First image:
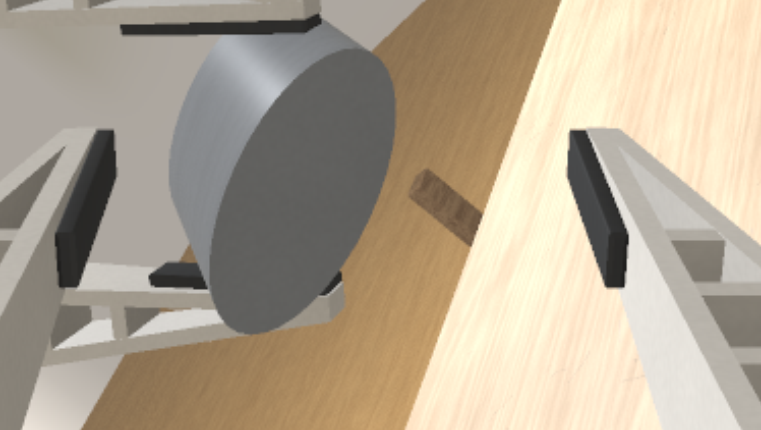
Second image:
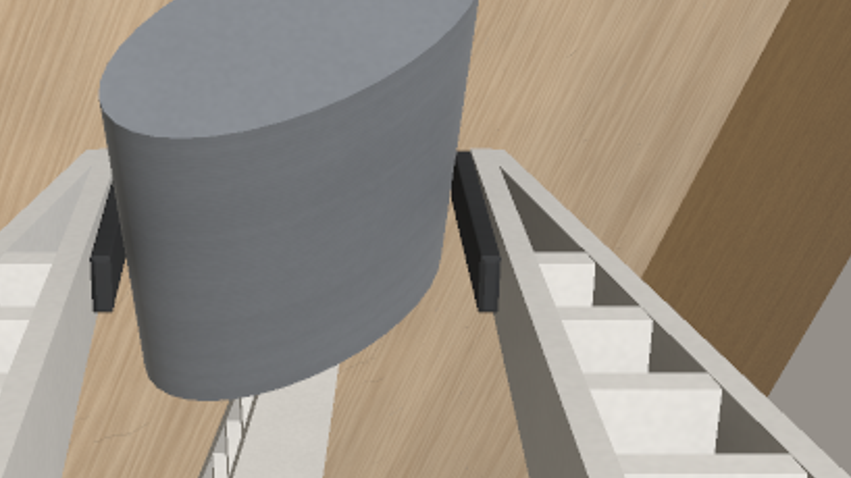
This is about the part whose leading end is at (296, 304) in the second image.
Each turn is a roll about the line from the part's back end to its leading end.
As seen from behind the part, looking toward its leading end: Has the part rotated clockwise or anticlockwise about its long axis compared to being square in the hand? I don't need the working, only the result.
anticlockwise
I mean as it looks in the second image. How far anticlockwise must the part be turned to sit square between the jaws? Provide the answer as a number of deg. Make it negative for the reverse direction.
-30
